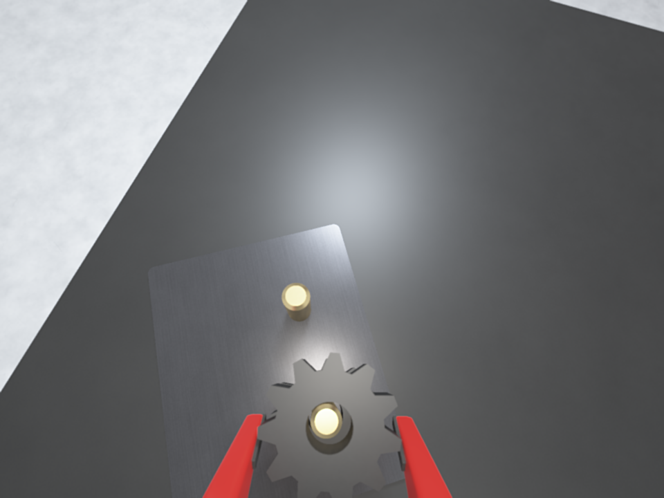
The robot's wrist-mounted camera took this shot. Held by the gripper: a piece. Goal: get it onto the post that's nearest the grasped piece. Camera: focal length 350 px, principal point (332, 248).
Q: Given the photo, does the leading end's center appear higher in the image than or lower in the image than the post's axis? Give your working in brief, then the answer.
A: Leading end at (329, 420), post at (326, 421)
Gap along the axis ≈ 3.5 mm
Pushed straight on, it lands at (329, 419)
Its miss has a component of 2.3 px up in the image
Scale that way ≈ 2.88 px/mm
Offset = 2.3 / 2.88 = 0.8 mm
So: Higher

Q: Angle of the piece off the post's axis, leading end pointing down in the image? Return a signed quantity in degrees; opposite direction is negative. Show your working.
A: Leading end at (329, 420)
10 mm back along its center line: (329, 424)
If it were straight, that would be at (330, 424)
The difference has a component of 0.8 px down in the image
At about 3.19 px/mm, that's 0.8 / 3.19 = 0.3 mm
Its back end leans asin(0.3 / 10) = 2° that way, so its leading end points up in the image
So: -2
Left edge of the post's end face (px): (315, 421)
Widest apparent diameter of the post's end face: 25 px
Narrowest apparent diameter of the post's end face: 23 px
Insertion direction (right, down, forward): [-0.04, 0.33, 0.94]
